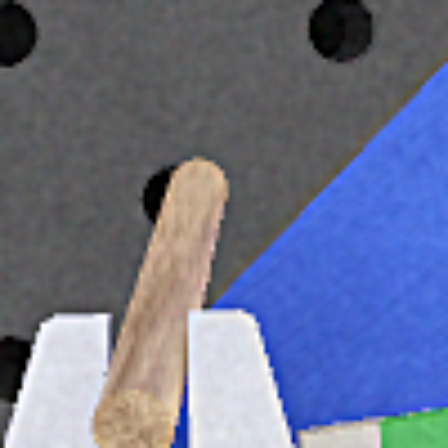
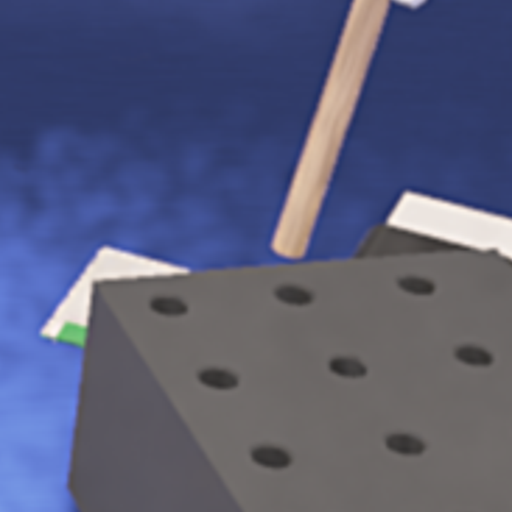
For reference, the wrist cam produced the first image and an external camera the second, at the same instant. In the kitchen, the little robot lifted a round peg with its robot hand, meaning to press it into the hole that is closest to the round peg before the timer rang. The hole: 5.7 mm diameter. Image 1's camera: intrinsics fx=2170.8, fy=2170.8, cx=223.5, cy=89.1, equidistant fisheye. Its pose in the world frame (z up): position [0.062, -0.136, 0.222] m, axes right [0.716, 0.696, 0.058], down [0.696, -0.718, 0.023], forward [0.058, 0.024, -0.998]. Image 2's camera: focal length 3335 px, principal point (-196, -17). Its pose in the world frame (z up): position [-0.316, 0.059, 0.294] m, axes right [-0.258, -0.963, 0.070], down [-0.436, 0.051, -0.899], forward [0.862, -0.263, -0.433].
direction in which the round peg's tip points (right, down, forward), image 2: [-0.25, 0.91, 0.34]
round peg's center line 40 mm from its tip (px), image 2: (369, 8)
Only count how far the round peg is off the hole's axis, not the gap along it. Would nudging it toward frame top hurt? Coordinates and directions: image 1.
Yes
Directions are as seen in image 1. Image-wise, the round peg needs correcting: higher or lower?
Lower
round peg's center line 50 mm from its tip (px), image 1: (144, 386)
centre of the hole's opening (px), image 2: (294, 293)
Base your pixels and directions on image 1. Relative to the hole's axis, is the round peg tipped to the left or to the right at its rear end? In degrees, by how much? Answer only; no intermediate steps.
left, 6°
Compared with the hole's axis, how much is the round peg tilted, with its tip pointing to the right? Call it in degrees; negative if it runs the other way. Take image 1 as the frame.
6
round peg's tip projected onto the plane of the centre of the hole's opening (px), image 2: (280, 295)
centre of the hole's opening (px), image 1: (175, 200)
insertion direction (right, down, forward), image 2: [-0.07, 0.90, 0.43]
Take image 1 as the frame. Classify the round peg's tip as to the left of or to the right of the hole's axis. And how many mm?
right, 1.5 mm
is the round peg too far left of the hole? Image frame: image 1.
no
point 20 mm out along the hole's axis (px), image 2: (312, 178)
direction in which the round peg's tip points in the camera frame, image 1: [0.05, -0.19, 0.98]
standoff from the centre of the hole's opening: 7.9 mm
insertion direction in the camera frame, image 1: [-0.06, -0.02, 1.00]
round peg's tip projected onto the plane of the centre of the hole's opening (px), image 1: (194, 180)
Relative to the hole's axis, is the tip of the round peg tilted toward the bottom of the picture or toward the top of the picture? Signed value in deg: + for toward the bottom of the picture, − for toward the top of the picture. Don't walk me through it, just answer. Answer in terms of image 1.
-10
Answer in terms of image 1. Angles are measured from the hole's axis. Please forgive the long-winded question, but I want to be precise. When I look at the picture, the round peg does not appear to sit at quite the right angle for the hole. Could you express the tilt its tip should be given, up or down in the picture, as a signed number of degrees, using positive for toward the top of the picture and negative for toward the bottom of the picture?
-10°
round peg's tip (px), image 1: (198, 187)
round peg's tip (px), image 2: (287, 250)
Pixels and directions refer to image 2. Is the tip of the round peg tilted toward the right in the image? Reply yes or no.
no
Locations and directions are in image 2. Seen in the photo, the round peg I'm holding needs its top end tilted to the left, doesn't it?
Yes
